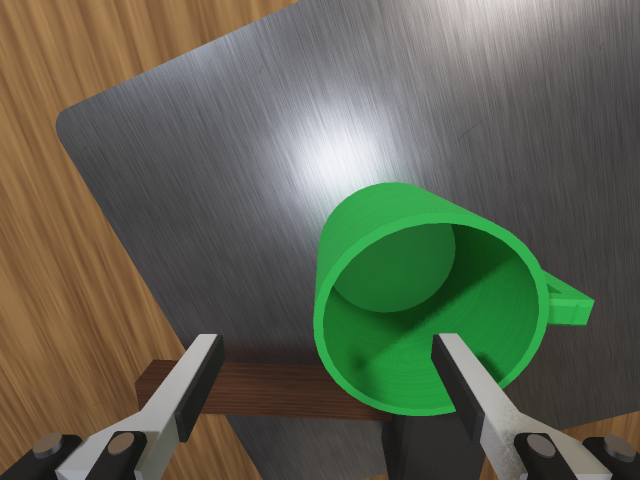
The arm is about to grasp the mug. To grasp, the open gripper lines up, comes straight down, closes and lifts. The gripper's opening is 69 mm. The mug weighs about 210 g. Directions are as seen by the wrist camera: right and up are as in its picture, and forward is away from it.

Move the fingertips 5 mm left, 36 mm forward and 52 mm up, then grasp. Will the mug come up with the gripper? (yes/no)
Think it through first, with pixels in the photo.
Open fingertips: (239, 204) and (391, 203)
Their height above the table: 38 mm
Way in: a finger hits the mug at (418, 214).
Answer: no
